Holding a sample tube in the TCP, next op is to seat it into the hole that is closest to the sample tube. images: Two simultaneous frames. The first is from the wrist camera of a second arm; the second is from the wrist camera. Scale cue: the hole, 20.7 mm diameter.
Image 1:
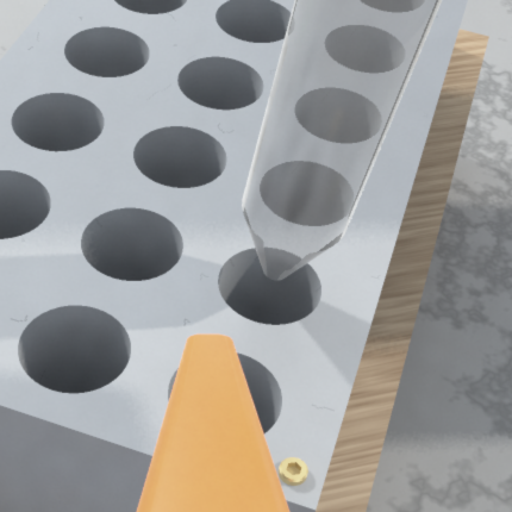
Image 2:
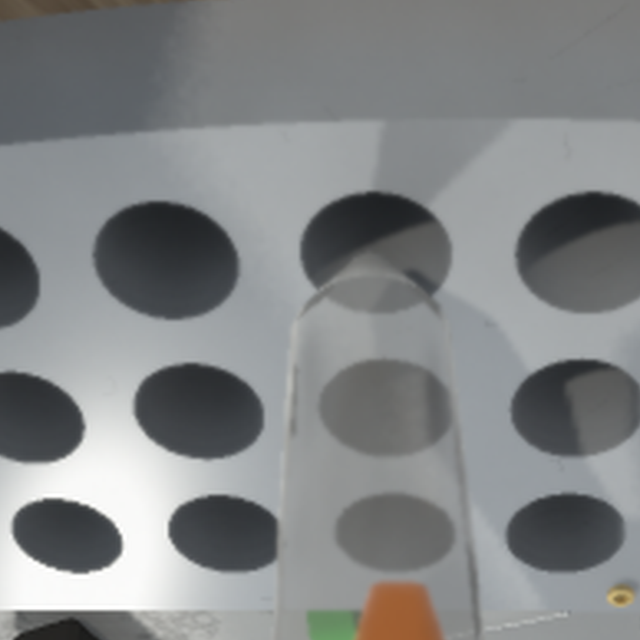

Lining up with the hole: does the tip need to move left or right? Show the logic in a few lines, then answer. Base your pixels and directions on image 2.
Tip at (369, 268), hole at (375, 255)
Gap along the axis ≈ 3.6 mm
Pushed straight in, it lands at (370, 252)
Its miss has a component of 5.6 px left
Scale that way ≈ 7.4 px/mm
Offset = 5.6 / 7.4 = 0.8 mm
Answer: right

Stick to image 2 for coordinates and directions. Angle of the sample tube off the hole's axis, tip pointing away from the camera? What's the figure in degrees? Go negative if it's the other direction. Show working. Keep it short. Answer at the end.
If it were straight, the sample tube would be seen about 37° from end-on
It's seen about 31° from end-on
Its back end leans 37 - 31 = 6° closer to the camera, so its tip points farther from the camera
Answer: +6

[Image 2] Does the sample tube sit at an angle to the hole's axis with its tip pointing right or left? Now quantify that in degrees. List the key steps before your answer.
Tip at (369, 268)
50 mm back along its center line: (375, 526)
If it were straight, that would be at (345, 557)
The difference has a component of 27.4 px right
At about 9.73 px/mm, that's 27.4 / 9.73 = 2.8 mm
Its back end leans asin(2.8 / 50) = 3° that way, so its tip points left
Answer: left, 3°
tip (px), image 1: (275, 270)
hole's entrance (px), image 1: (269, 284)
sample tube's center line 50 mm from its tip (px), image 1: (343, 69)
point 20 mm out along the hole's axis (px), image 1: (284, 210)
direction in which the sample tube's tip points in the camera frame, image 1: [-0.14, 0.53, 0.83]
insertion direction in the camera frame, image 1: [-0.08, 0.61, 0.79]
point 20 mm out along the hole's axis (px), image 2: (368, 349)
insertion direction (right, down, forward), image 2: [0.04, -0.80, 0.60]
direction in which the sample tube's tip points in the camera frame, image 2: [-0.03, -0.74, 0.67]
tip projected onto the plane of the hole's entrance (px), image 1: (272, 282)

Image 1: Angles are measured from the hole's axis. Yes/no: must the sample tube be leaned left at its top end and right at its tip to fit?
yes

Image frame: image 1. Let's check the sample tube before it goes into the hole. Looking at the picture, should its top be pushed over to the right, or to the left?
Left
